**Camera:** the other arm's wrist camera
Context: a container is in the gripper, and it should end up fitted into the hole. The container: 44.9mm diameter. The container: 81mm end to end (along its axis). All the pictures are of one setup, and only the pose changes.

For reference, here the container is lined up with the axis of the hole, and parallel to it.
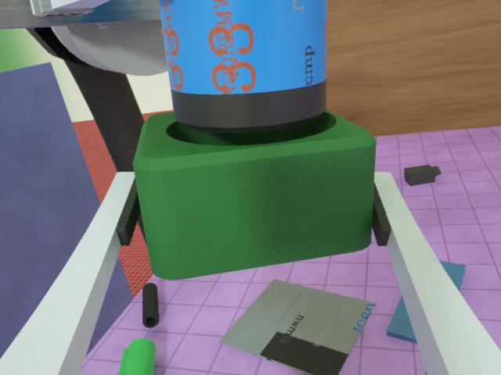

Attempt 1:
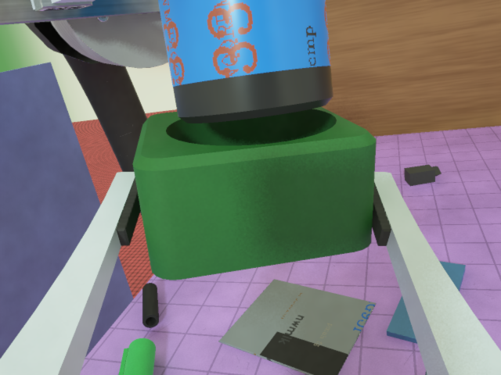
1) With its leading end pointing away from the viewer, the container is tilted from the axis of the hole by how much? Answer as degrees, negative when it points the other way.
-8
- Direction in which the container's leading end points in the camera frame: [0.13, 0.97, 0.23]

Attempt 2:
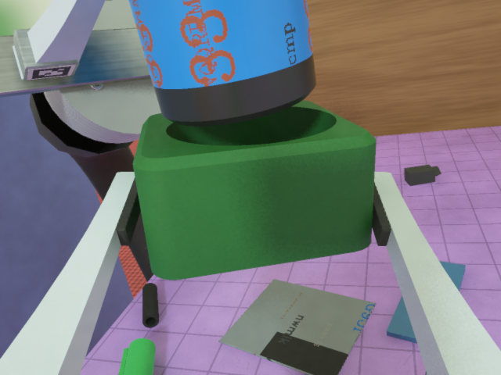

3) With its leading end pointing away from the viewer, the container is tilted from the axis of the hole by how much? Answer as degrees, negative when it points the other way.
4
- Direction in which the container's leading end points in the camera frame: [0.18, 0.89, 0.43]

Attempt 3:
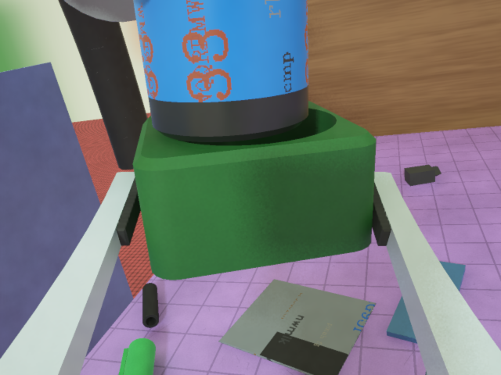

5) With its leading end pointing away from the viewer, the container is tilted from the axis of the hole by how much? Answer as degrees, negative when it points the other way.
0
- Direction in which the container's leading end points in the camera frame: [0.06, 0.93, 0.36]

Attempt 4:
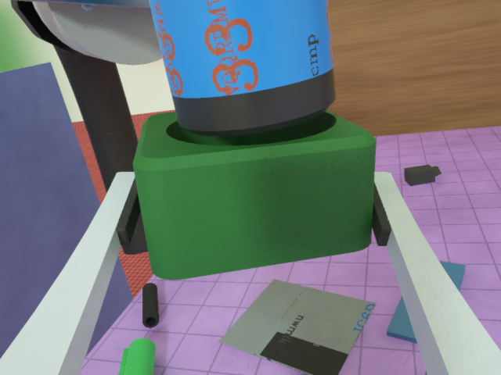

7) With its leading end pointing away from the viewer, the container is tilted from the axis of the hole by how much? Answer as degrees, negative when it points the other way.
1
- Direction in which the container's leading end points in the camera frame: [0.16, 0.91, 0.38]

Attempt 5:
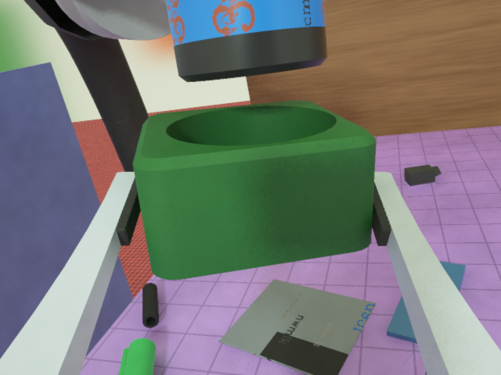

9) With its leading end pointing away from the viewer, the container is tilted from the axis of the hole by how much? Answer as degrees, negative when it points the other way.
-5
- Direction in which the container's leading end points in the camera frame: [0.12, 0.95, 0.29]
